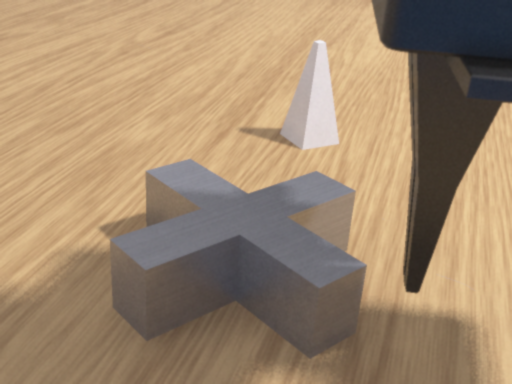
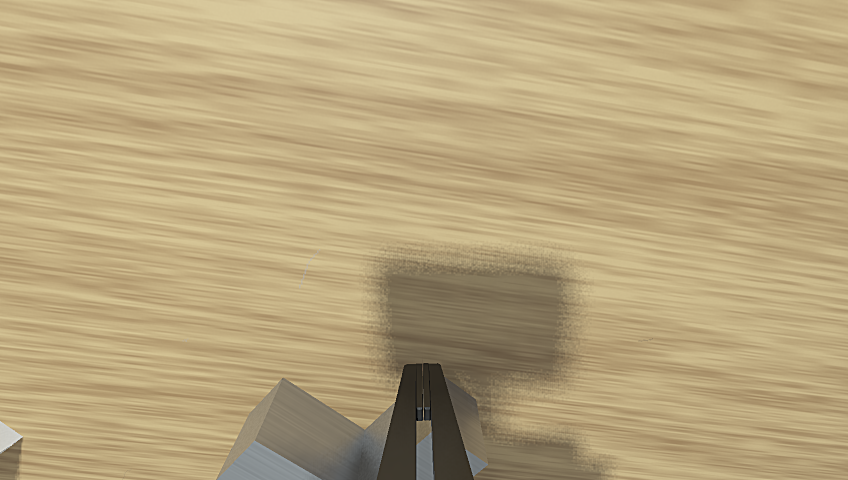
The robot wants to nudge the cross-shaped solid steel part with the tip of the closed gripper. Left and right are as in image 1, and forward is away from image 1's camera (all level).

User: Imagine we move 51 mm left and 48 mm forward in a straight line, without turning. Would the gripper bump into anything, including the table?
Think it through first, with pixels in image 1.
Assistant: Path of the gripper's tip: (410, 284) to (275, 216)
Height above the table: 23 mm to 23 mm
After 49 mm, a finger hits the cross-shaped solid steel part at (307, 208).
Answer: Yes.
